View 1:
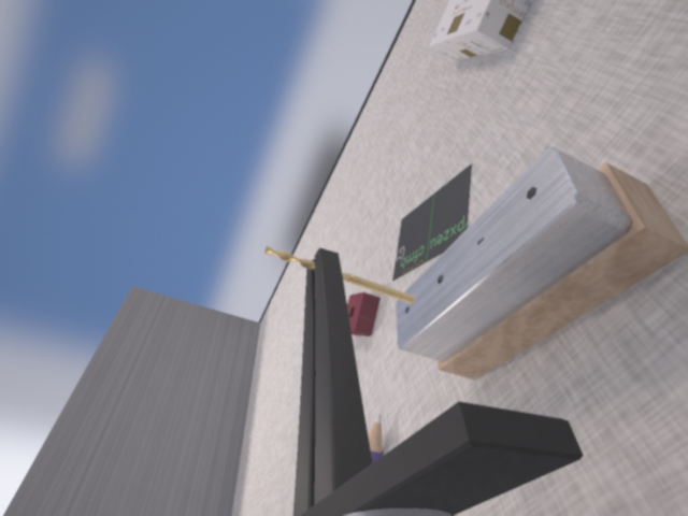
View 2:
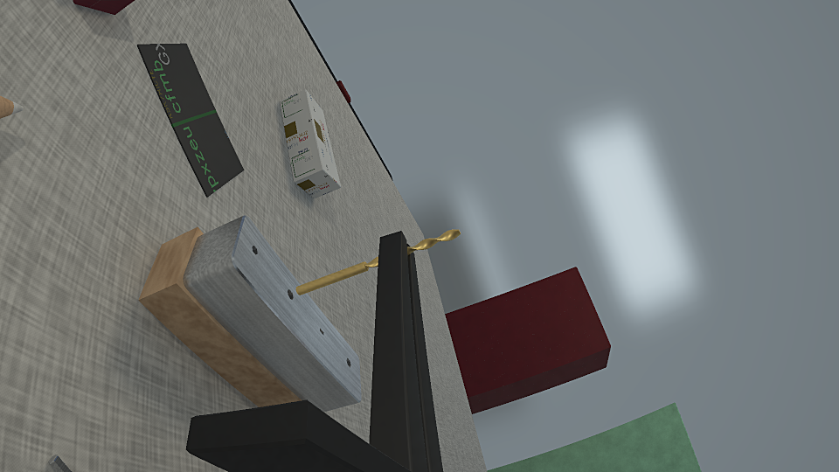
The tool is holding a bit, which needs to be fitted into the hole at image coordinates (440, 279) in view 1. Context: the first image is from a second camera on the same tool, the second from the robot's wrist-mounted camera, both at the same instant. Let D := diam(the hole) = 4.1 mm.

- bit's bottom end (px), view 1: (413, 300)
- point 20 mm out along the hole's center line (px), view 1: (397, 263)
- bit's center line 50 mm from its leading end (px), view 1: (295, 259)
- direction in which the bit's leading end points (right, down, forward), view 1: [0.90, 0.32, 0.29]
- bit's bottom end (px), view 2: (297, 291)
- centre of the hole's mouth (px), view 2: (290, 294)
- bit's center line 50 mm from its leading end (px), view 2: (427, 243)
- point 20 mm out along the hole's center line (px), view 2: (335, 278)
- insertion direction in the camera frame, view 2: [-0.93, 0.34, 0.13]
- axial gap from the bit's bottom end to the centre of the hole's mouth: 8.6 mm
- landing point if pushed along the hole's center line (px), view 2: (278, 298)
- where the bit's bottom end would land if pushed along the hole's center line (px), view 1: (431, 306)
